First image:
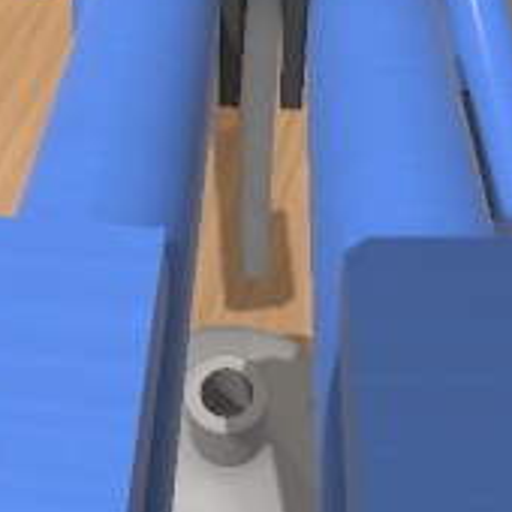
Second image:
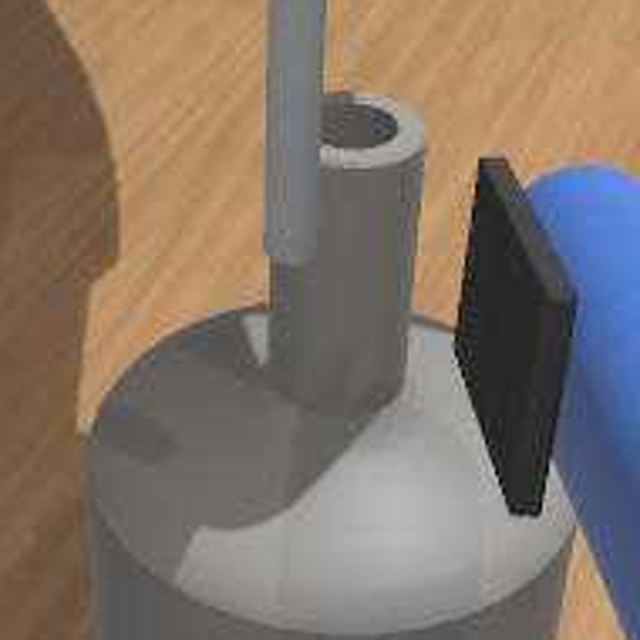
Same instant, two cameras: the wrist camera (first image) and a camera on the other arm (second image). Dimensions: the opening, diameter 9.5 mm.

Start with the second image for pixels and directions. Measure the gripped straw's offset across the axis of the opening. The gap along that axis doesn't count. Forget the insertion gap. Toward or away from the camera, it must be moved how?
Away from the camera

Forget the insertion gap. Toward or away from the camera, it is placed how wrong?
Too much toward the camera

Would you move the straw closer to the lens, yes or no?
No

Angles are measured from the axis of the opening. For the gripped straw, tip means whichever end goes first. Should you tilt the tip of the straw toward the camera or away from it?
toward

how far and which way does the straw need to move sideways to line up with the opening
5.1 mm right
